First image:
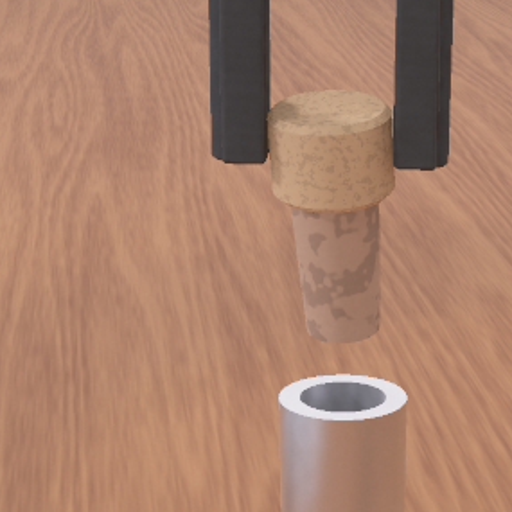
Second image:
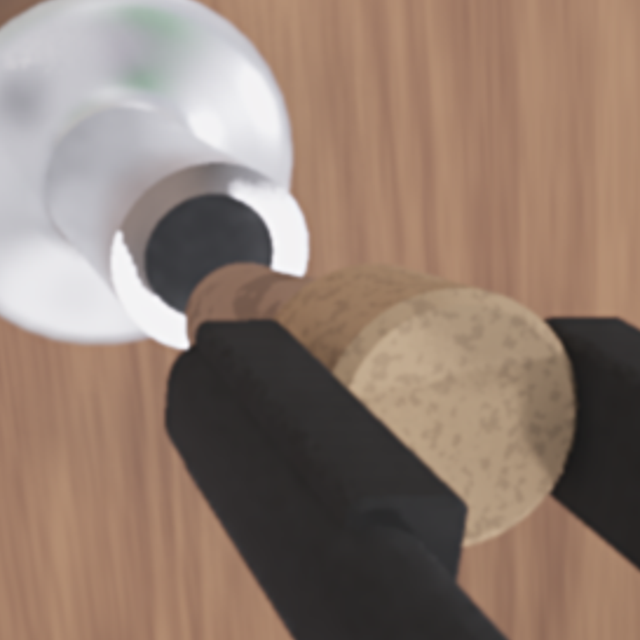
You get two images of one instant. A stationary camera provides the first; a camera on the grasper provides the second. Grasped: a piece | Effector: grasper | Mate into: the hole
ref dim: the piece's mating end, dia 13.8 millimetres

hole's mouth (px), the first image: (343, 396)
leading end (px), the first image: (343, 327)
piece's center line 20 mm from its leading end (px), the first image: (335, 214)
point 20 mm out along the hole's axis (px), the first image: (342, 280)
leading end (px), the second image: (241, 322)
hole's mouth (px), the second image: (209, 257)
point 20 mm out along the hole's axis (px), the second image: (279, 316)
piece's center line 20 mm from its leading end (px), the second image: (338, 367)
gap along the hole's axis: 10.9 mm
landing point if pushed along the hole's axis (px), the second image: (206, 289)
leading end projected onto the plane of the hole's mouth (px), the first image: (343, 389)
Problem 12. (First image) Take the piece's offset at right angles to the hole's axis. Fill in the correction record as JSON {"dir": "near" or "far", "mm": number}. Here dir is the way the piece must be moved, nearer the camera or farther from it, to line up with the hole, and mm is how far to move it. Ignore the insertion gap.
{"dir": "near", "mm": 3.7}
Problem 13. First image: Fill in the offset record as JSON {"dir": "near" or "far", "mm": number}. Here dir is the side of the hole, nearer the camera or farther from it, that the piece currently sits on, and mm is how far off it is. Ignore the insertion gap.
{"dir": "far", "mm": 3.7}
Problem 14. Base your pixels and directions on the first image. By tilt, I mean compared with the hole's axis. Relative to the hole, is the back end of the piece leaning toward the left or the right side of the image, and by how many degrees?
Toward the left side, 3 degrees
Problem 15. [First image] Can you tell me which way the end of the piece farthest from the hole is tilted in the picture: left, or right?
Left
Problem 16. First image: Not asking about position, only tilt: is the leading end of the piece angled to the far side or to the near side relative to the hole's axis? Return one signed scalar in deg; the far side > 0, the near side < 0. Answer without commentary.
8
